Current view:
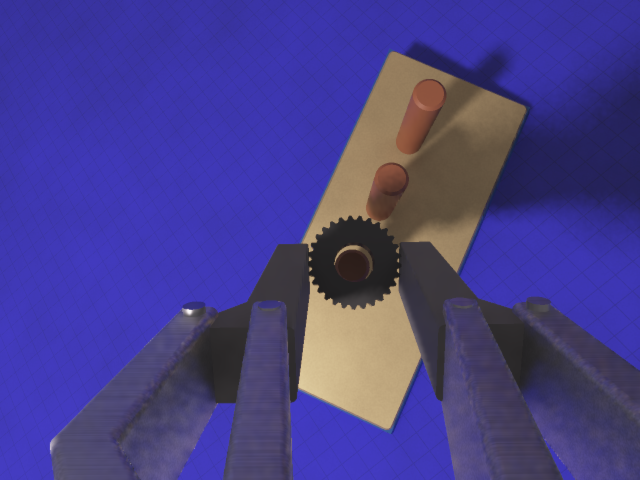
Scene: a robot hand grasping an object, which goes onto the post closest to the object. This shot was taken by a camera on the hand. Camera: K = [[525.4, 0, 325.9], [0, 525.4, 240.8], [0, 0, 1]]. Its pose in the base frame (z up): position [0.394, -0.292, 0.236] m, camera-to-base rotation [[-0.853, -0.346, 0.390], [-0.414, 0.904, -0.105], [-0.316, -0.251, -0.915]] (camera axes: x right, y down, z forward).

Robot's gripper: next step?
It's lined up and straight, so push it straight on.
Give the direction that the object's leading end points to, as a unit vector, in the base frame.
[0.33, 0.00, -0.94]
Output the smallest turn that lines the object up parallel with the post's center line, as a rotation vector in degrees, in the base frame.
[0, 0, 0]
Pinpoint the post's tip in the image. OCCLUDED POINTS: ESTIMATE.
(352, 266)
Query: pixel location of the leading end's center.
(353, 264)
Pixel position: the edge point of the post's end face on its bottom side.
(352, 280)
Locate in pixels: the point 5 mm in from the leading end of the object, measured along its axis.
(354, 262)
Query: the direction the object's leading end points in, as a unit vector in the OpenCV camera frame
[0.02, 0.12, 0.99]
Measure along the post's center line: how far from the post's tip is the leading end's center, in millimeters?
Can't tell exactly from nearly end-on: probably 0 to 18 mm. A look from the side would help.
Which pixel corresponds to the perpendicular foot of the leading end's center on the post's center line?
(353, 264)
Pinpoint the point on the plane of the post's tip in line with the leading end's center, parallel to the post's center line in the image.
(352, 266)
